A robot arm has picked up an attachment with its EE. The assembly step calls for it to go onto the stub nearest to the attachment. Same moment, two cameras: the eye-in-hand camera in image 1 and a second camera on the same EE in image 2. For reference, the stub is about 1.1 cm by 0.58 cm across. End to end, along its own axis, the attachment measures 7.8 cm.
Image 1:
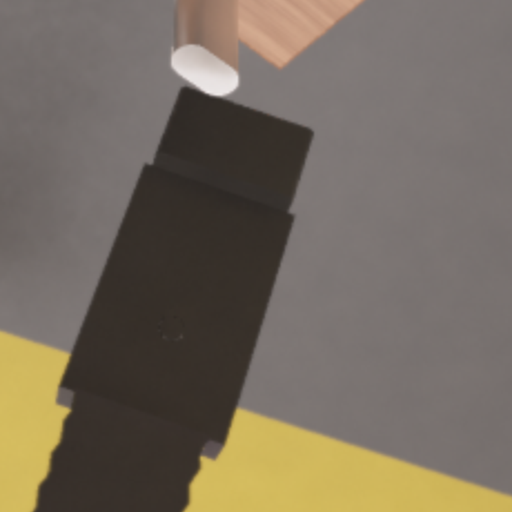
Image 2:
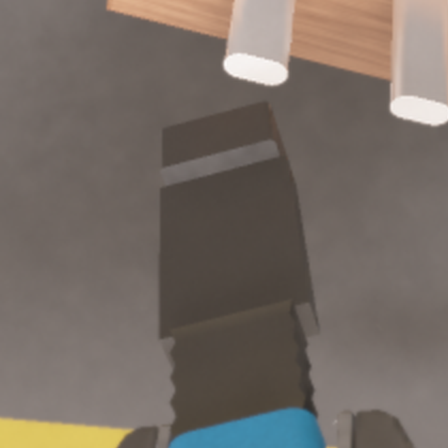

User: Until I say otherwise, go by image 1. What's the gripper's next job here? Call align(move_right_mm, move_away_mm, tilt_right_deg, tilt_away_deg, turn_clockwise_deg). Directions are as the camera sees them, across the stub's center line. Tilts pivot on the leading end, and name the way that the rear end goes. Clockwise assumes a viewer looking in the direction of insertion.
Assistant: align(-4.7, 1.2, 15, -9, 30)
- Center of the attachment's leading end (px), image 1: [238, 134]
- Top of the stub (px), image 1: [205, 70]
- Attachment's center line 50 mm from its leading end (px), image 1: [121, 472]
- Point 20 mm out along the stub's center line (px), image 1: [202, 170]
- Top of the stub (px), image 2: [255, 69]
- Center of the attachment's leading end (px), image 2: [225, 145]
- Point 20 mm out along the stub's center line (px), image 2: [243, 160]
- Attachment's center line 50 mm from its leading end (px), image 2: [242, 372]
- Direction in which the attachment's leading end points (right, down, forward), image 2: [-0.10, -0.63, 0.77]
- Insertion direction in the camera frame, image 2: [0.07, -0.81, 0.58]
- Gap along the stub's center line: 14 mm
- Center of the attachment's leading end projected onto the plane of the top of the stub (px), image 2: [235, 81]
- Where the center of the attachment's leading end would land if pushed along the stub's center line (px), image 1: [238, 63]

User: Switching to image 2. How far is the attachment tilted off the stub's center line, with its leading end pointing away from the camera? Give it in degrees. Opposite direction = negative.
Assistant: 16

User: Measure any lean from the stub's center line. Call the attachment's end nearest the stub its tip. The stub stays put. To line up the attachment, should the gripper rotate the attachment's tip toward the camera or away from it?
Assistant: Rotate the tip 16° toward the camera.

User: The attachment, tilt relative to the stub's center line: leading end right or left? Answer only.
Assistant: Left

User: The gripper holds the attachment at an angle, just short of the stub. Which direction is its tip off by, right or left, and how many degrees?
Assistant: Left, 7 degrees
